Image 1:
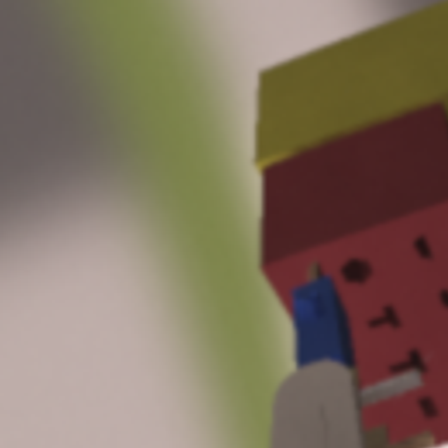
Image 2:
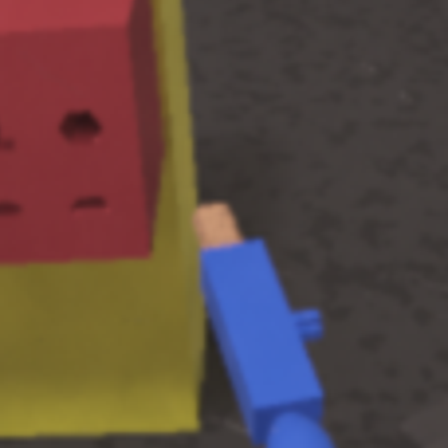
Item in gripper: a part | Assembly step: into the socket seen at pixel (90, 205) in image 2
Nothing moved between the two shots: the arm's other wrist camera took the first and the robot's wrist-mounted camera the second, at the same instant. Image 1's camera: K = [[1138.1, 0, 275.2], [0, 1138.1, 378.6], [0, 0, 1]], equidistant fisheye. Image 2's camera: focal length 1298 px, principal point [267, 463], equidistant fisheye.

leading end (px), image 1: [317, 276]
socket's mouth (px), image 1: [423, 248]
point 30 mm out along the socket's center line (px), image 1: [438, 351]
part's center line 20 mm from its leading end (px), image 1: [322, 325]
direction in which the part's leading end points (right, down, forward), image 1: [-0.01, -0.46, 0.89]
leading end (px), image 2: [211, 210]
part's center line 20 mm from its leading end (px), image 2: [246, 306]
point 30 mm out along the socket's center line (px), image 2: [68, 314]
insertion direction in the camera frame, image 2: [0.00, -0.68, 0.73]
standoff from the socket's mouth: 25.8 mm
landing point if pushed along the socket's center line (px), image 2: [217, 123]
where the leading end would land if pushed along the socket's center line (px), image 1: [315, 190]
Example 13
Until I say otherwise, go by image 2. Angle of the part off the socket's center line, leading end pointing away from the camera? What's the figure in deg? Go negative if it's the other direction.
-4.9
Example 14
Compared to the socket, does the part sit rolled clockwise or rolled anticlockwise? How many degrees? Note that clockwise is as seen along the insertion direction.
Hard to tell from this view: probably between 14.0 degrees clockwise and 15.0 degrees anticlockwise. I'd look again from closer, or from another side.
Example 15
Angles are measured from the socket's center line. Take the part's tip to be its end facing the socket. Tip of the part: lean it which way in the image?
Right
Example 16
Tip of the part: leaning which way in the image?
Left
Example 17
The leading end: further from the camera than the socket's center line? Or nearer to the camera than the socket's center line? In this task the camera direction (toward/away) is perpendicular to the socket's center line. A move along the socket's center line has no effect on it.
nearer
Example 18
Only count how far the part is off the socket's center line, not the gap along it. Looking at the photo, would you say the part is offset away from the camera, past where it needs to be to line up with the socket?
No
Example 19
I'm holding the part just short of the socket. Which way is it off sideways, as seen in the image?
Right.
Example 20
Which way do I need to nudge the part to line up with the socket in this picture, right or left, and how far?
Left, 18.1 mm
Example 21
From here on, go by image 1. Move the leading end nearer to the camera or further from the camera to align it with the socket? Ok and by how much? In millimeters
16.2 mm further
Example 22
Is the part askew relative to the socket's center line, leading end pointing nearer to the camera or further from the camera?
further
